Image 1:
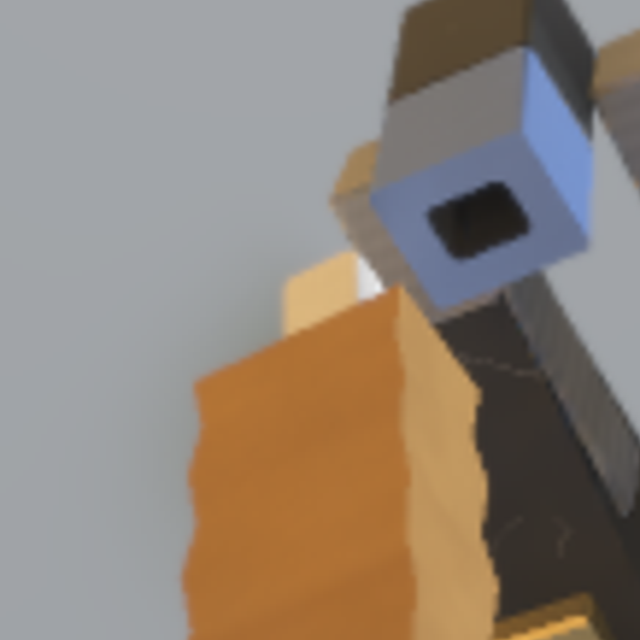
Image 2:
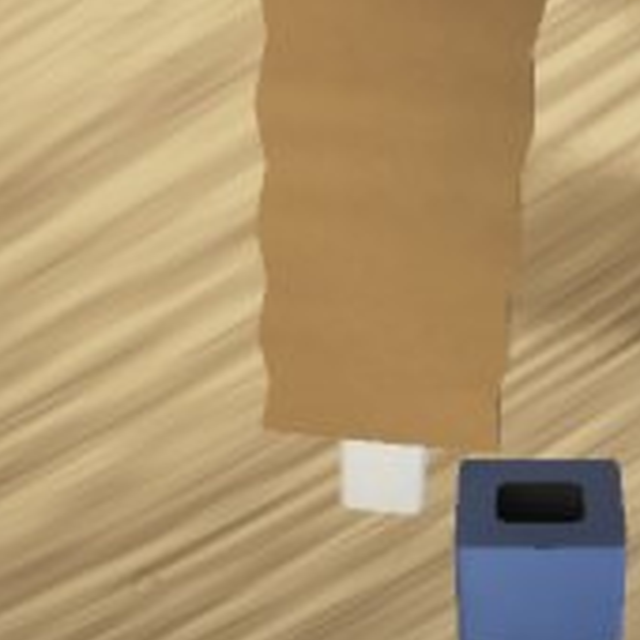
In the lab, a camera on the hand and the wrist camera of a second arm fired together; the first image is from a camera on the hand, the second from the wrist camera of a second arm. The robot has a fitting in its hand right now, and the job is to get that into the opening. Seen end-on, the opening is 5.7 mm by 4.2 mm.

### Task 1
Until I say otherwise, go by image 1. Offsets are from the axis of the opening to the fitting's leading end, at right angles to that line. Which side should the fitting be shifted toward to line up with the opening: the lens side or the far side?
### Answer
the lens side
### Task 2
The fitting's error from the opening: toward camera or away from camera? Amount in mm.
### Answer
Away from camera, 6.0 mm.
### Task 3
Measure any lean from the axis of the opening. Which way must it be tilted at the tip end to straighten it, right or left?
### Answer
right
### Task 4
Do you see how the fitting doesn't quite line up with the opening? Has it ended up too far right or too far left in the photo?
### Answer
It's ended up too far left.
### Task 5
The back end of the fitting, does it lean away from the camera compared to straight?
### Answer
Yes
